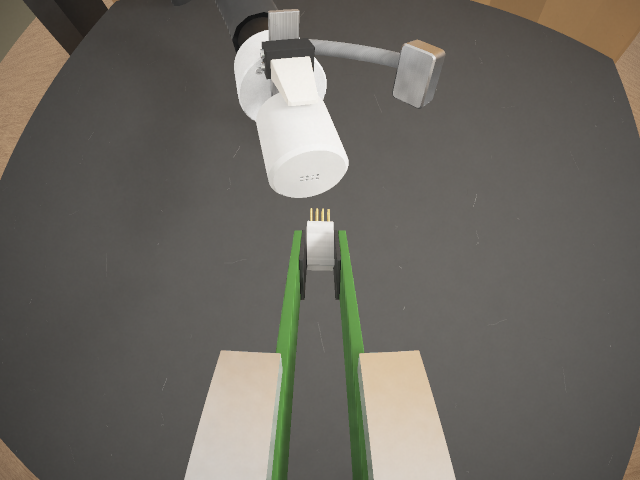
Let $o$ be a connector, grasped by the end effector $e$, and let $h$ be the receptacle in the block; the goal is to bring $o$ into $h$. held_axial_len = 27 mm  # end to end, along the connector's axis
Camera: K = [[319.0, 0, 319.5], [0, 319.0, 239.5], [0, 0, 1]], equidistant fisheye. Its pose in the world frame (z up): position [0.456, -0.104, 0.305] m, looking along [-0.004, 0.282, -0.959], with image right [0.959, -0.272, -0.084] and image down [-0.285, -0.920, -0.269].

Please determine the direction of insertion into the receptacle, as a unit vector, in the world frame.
[0.00, 0.99, -0.15]
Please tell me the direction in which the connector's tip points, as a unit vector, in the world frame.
[0.25, 0.95, -0.17]
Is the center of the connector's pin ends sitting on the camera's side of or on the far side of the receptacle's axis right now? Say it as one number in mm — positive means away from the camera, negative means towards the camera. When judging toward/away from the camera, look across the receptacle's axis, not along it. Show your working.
Tip at [319, 210], receptacle at [309, 178]
Gap along the axis ≈ 18.8 mm
Pushed straight in, it lands at [309, 177]
Its miss has a component of 0.2 px towards the camera
Scale that way ≈ 1.23 px/mm
Offset = 0.2 / 1.23 = 0.2 mm
Final answer: -0.2
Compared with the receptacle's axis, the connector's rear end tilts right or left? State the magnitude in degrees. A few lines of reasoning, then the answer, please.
Tip at [319, 210]
20 mm back along its center line: [320, 251]
If it were straight, that would be at [332, 250]
The difference has a component of 11.9 px left
At about 2.4 px/mm, that's 11.9 / 2.4 = 5.0 mm
Its rear end leans asin(5.0 / 20) = 14° that way, so its tip points right
Final answer: Left, 14°
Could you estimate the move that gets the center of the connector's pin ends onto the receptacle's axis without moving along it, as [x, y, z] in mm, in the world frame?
[0.0, 0.0, -0.1]
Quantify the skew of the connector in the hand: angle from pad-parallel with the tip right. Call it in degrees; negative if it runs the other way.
0
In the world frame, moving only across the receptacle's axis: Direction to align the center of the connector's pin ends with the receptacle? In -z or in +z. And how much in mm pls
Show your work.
Move right ≈ 0.0 mm, along [1.00, 0.00, 0.02]
Move away from the camera ≈ 0.1 mm, along [0.02, -0.15, -0.99]
z: 0.0 × 0.02 + 0.1 × -0.99 = -0.1 mm
Final answer: -z, 0.1 mm
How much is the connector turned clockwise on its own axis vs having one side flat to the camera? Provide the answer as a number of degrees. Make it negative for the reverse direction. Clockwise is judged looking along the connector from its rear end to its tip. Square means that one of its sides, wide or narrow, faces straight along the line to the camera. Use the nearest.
+5
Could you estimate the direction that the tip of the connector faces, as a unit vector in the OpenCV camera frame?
[-0.01, -0.90, 0.43]
